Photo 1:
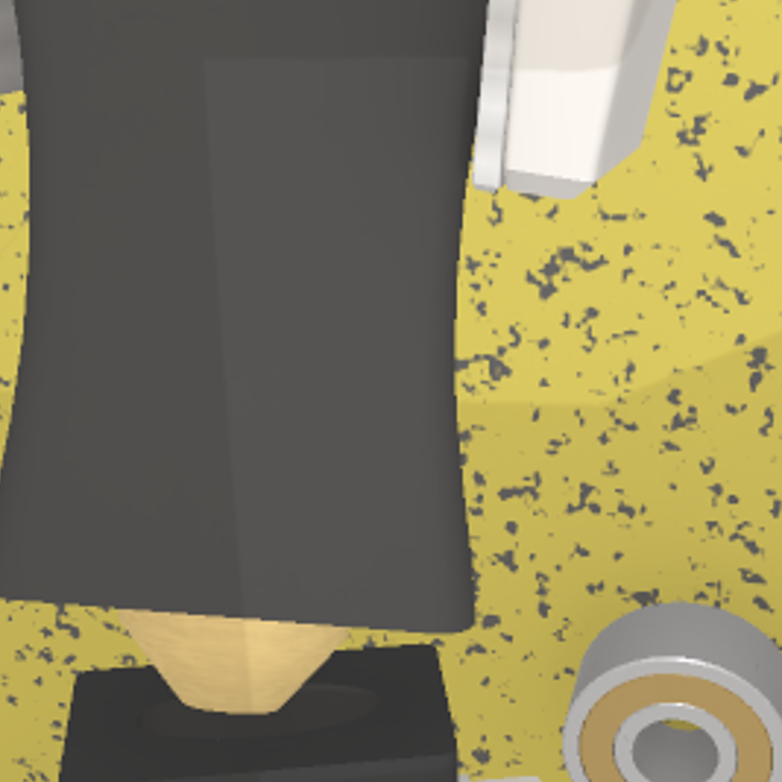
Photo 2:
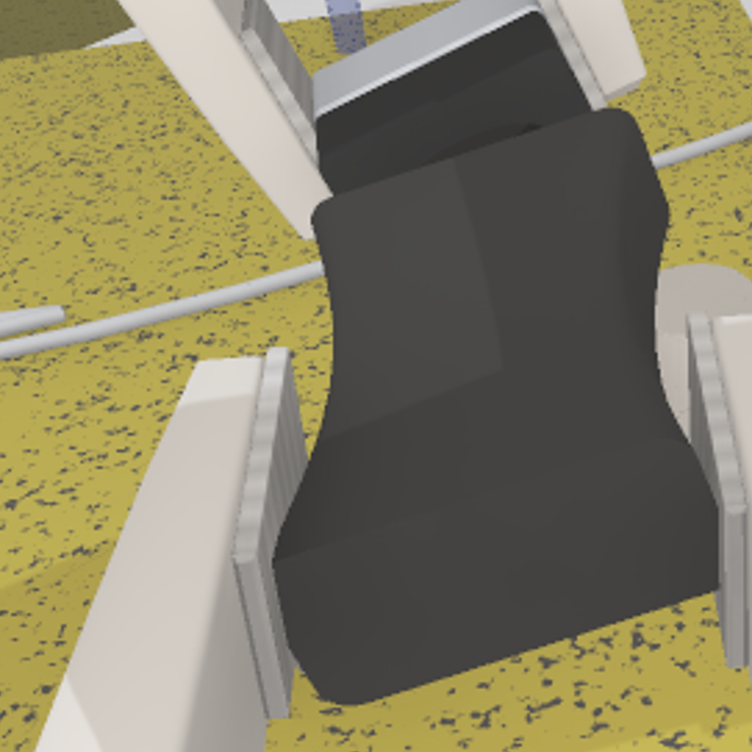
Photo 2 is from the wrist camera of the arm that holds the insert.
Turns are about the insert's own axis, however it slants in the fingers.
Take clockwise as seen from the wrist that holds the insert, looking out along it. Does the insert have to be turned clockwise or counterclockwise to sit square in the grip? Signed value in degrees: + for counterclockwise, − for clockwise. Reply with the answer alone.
-16.1

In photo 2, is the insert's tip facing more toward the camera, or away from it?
away

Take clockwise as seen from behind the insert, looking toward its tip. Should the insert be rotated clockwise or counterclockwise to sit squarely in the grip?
clockwise

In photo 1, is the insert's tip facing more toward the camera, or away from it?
away

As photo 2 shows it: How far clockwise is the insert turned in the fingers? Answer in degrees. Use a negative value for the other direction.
-16.1

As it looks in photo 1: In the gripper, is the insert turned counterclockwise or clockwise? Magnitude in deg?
counterclockwise, 16.1 degrees
